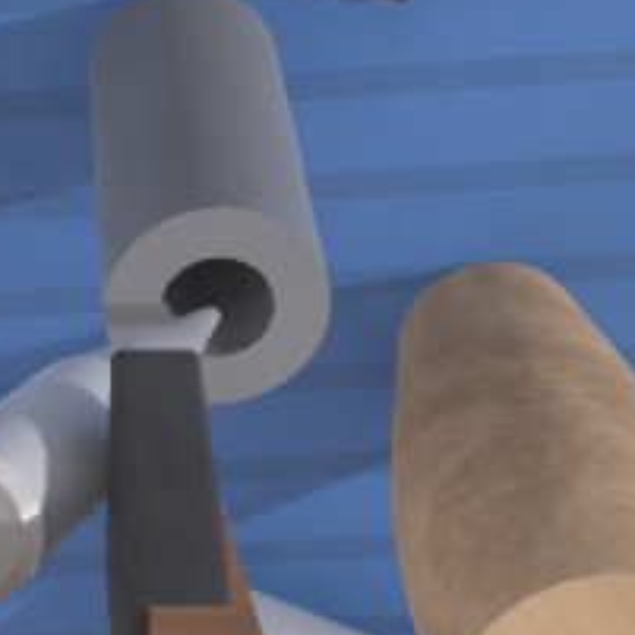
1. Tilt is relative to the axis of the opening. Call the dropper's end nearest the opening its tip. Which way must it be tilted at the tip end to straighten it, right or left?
left
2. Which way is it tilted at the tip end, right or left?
right
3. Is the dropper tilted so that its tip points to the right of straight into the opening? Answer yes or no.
yes
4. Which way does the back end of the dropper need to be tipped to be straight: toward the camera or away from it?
The back end needs to be tipped away from the camera.
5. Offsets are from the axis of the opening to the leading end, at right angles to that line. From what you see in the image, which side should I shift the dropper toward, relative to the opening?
The right
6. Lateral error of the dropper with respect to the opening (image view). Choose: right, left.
Left
